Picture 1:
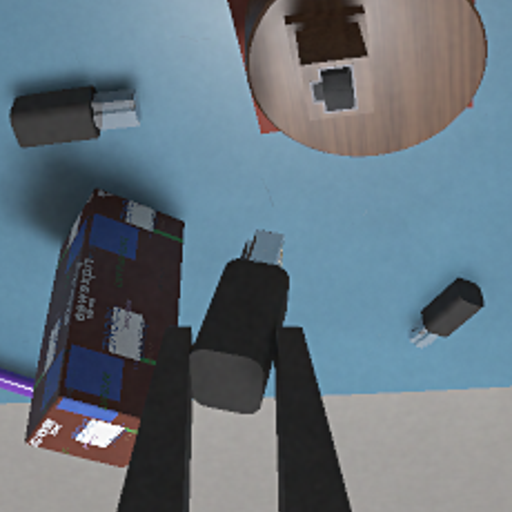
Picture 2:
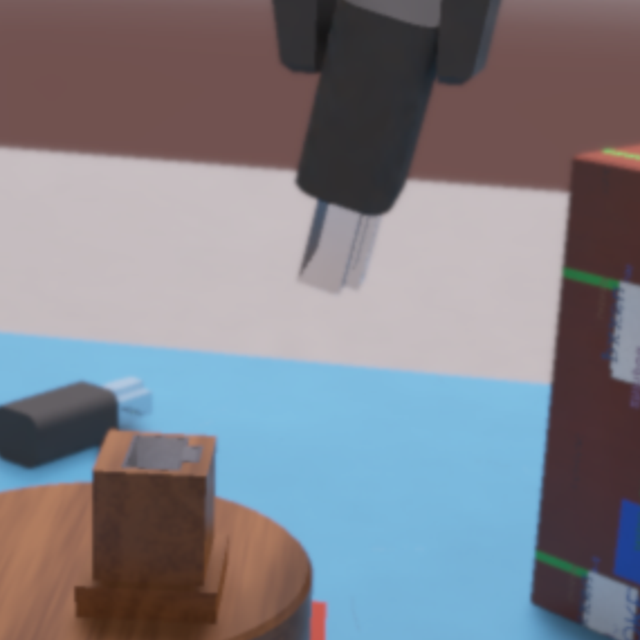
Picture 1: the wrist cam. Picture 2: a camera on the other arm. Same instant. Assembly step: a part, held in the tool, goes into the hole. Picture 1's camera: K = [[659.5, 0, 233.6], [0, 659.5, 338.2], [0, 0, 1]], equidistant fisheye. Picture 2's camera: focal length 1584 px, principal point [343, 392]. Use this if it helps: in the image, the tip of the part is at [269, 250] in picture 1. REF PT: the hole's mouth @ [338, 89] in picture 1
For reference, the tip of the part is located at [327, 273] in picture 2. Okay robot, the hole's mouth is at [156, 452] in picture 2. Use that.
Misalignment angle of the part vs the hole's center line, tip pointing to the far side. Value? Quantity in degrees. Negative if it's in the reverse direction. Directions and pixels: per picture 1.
+14
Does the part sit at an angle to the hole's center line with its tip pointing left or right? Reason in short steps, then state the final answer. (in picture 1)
Tip at [269, 250]
30 mm back along its center line: [241, 334]
If it were straight, that would be at [273, 355]
The difference has a component of 27.7 px left
At about 4.69 px/mm, that's 27.7 / 4.69 = 5.9 mm
Its tail end leans asin(5.9 / 30) = 11° that way, so its tip points right
So: Right
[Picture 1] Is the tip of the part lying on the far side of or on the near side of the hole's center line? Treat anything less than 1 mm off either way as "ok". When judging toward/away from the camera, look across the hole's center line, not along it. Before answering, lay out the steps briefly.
Picture 1: tip at [269, 250], hole at [338, 89]
Picture 2: tip at [327, 273], hole at [156, 452]
Let g be the gap along the axis, d the offset away from picture 1's camera, and s the offset to the right in picture 1
s ≈ -20.2 mm
In picture 1 it looks 34.9 mm out along the axis: 0.58 g + 0.81 d + 0.09 s = 34.9
In picture 2 it looks 27.4 mm out along the axis: 0.94 g + 0.35 d + 0.06 s = 27.4
Solving: g = 18.5 mm, d = 32.1 mm
So: Far side
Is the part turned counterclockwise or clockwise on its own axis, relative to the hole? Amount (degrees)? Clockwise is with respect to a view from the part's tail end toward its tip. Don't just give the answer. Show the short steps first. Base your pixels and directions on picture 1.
Across its tip, its midline runs from [251, 247] to [287, 253]
Matched to the hole, that would run from [251, 251] to [286, 250]
So it's rolled about 12° clockwise
So: Clockwise, 12°
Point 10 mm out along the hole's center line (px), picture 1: [343, 115]
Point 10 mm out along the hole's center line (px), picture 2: [157, 383]
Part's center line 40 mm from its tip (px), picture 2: [391, 26]
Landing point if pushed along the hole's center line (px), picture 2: [321, 390]
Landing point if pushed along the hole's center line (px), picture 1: [266, 197]
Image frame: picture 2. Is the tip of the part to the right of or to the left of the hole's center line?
Right
